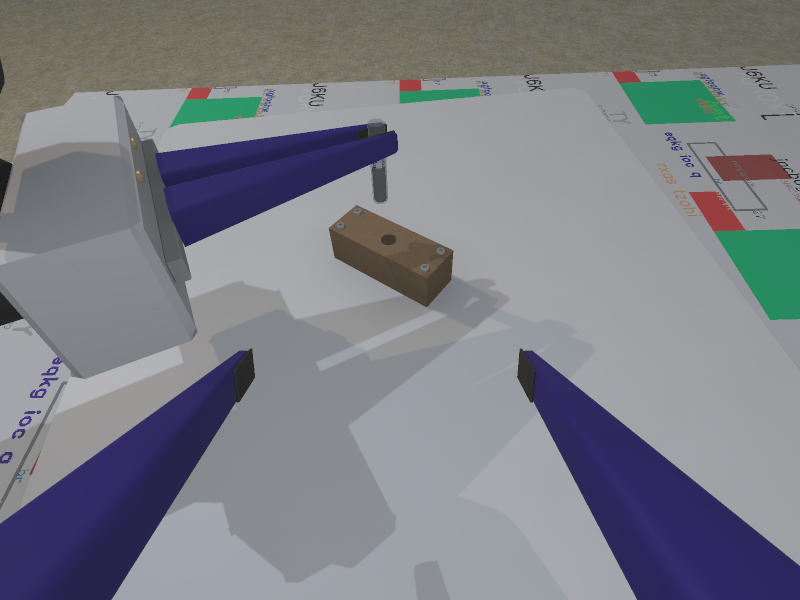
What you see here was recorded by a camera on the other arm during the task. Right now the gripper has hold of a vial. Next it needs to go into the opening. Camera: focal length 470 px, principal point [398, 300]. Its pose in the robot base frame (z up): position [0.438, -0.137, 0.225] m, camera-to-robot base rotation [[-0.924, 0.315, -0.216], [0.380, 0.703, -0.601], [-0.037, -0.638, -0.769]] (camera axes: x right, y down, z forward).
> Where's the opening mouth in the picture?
[388, 239]
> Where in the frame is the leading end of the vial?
[380, 200]
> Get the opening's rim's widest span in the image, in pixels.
16
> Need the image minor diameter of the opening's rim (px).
11
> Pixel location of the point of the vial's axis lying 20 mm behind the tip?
[378, 169]
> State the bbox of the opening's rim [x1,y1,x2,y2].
[380, 234, 396, 245]
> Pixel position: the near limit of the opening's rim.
[389, 245]
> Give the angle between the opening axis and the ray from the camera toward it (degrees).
47
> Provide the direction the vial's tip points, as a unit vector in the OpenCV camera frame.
[0.02, 0.67, 0.74]
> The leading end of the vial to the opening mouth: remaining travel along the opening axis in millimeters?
29.4 mm
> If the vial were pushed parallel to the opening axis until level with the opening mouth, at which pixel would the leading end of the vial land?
[383, 238]
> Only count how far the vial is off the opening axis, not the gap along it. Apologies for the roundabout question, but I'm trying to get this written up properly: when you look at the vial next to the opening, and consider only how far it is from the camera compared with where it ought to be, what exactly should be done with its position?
Move it closer to the camera
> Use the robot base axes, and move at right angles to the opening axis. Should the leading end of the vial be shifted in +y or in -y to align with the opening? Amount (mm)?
2.4 mm +y
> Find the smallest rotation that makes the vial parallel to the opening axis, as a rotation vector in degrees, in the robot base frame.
[-2, 2, 0]
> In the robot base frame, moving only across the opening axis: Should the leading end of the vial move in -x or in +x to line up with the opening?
-x
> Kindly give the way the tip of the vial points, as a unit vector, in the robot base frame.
[0.03, 0.03, -1.00]
